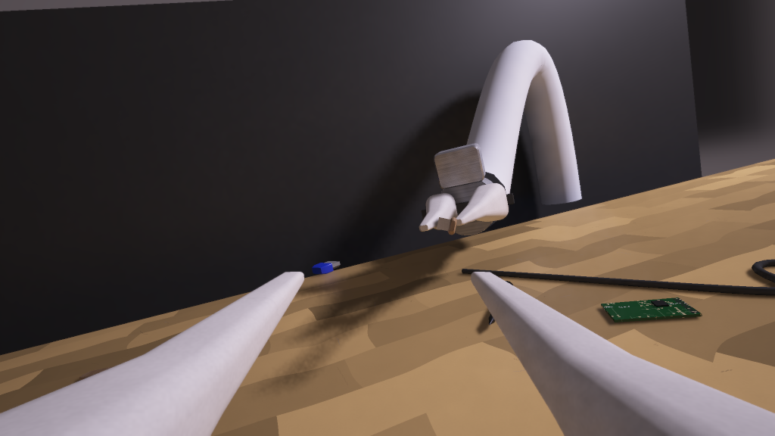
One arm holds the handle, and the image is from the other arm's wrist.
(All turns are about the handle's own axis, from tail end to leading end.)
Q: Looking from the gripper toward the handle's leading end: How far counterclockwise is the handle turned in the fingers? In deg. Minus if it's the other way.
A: +21.4
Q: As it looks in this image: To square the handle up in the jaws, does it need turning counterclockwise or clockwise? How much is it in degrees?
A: 21.4° counterclockwise
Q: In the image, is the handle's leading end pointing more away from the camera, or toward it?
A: Toward
